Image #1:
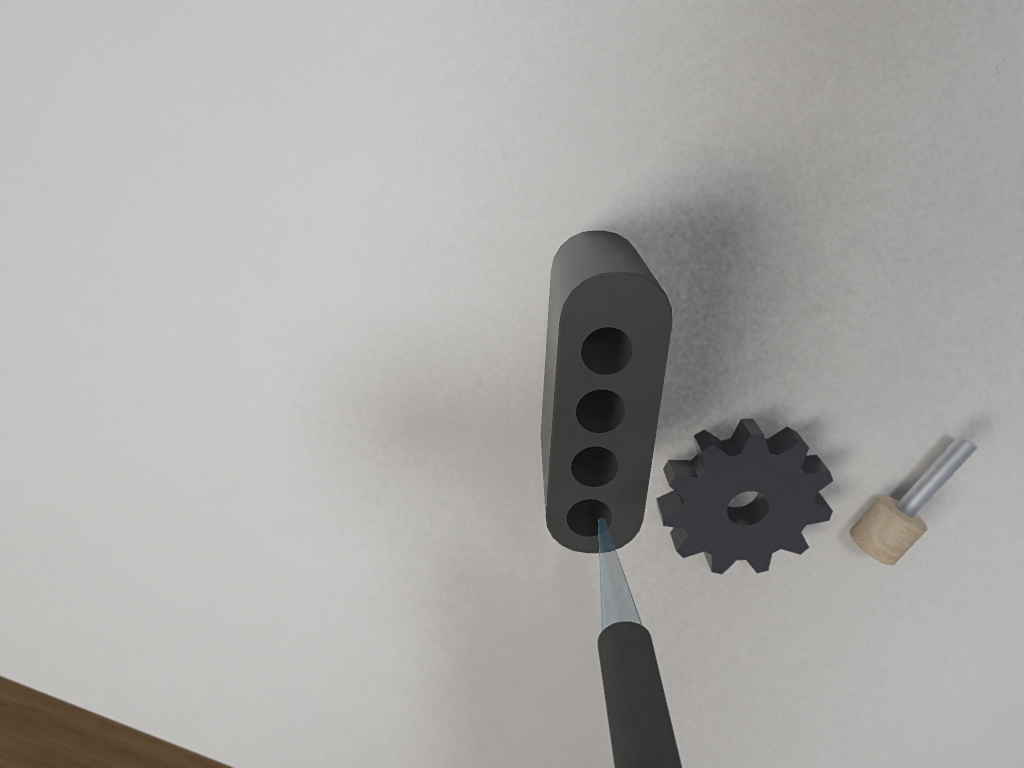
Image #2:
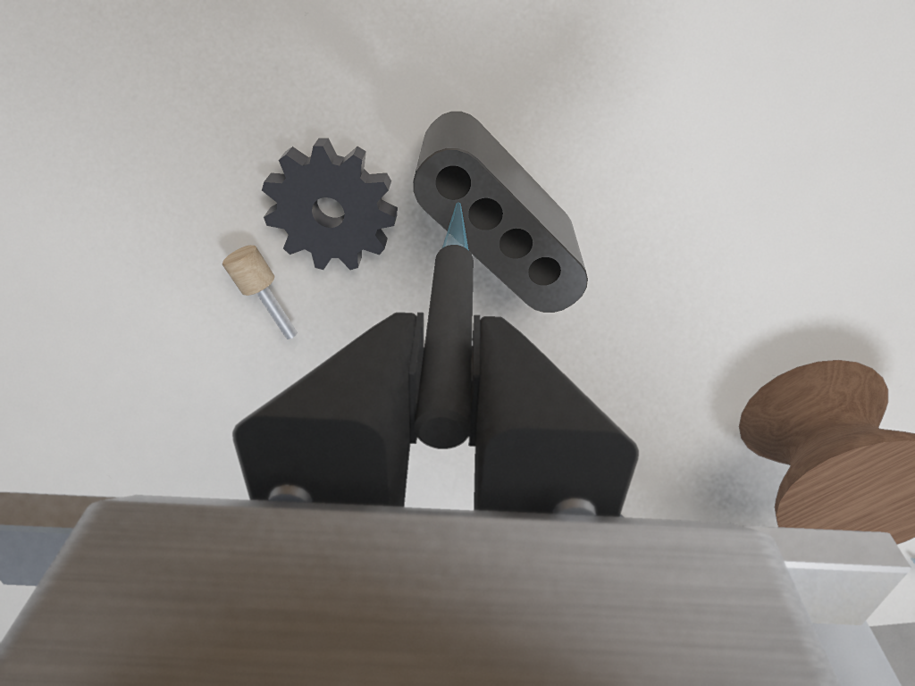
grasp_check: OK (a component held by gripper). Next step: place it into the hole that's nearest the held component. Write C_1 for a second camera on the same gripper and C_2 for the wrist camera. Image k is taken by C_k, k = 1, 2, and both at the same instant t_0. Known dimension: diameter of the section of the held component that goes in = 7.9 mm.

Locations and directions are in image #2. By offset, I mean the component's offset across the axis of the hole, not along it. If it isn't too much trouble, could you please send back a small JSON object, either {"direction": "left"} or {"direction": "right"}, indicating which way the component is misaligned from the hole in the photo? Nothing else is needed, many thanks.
{"direction": "right"}

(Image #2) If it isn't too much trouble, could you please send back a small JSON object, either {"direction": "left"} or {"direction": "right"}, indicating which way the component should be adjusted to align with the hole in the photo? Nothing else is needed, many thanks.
{"direction": "left"}

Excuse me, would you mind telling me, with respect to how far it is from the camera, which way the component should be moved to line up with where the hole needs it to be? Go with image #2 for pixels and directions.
Nearer the camera

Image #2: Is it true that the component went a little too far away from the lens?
Yes
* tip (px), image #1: (601, 520)
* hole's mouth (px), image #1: (589, 518)
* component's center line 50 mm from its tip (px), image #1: (637, 712)
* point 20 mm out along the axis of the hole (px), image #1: (598, 575)
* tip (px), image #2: (458, 204)
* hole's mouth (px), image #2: (453, 183)
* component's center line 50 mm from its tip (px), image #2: (452, 291)
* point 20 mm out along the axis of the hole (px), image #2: (450, 210)
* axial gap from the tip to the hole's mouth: 7 mm
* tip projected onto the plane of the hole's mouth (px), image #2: (459, 196)
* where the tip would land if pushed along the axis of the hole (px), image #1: (598, 503)
